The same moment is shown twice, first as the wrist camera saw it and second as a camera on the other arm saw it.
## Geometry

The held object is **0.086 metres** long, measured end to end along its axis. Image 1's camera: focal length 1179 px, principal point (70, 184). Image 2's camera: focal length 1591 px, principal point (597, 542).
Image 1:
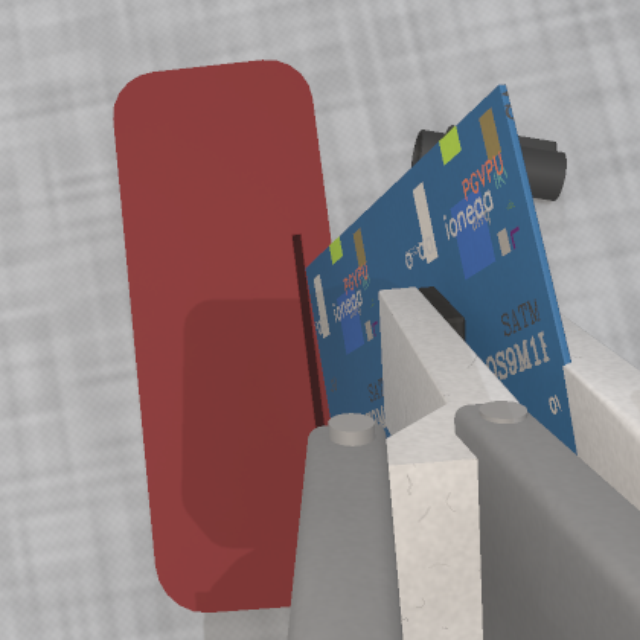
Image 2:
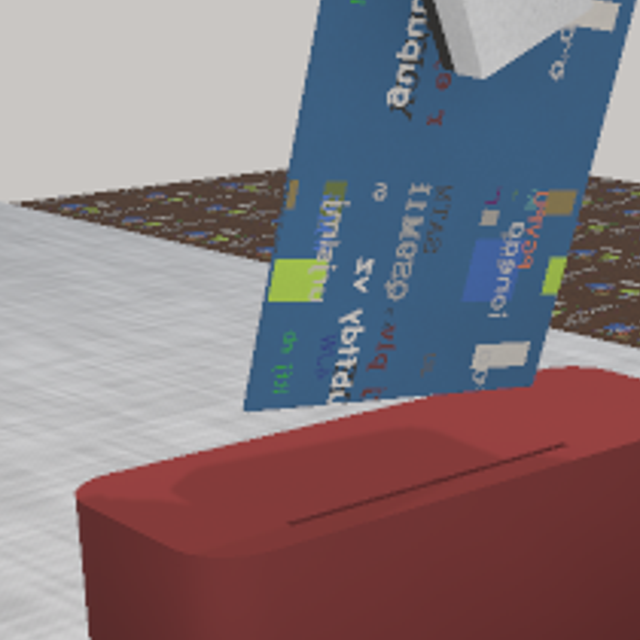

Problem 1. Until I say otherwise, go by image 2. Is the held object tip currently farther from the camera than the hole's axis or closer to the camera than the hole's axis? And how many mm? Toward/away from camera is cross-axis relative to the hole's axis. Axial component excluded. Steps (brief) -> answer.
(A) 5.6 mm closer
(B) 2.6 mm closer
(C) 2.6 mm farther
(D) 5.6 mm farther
Leading end at (399, 397), hole at (438, 480)
Gap along the axis ≈ 14.7 mm
Pushed straight in, it lands at (401, 493)
Its miss has a component of 12.6 px closer to the camera
Scale that way ≈ 2.25 px/mm
Offset = 12.6 / 2.25 = 5.6 mm
Answer: A
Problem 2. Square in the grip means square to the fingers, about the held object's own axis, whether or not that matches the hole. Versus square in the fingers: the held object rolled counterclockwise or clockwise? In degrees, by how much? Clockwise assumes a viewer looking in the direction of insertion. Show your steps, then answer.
Across its leading end, its midline runs from (253, 410) to (524, 386)
Square in the fingers, that would run from (250, 409) to (526, 387)
So it's rolled about 1° counterclockwise
Answer: Counterclockwise, 1°
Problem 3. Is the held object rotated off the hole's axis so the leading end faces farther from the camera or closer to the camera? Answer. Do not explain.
Farther
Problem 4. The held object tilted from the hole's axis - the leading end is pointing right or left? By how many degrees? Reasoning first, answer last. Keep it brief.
Leading end at (399, 397)
30 mm back along its center line: (446, 196)
If it were straight, that would be at (395, 186)
The difference has a component of 50.6 px right
At about 7.36 px/mm, that's 50.6 / 7.36 = 6.9 mm
Its tail end leans asin(6.9 / 30) = 13° that way, so its leading end points left
Answer: Left, 13°
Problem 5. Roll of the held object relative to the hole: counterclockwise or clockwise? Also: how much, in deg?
Counterclockwise, 1°
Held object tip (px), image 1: (330, 408)
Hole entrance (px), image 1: (313, 369)
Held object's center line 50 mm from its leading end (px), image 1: (434, 354)
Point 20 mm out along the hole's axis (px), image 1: (324, 365)
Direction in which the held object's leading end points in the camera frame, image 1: [-0.10, 0.33, 0.94]
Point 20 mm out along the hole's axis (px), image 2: (437, 351)
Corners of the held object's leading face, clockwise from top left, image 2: (251, 409), (522, 384), (526, 387), (254, 412)
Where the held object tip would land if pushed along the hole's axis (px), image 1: (322, 409)
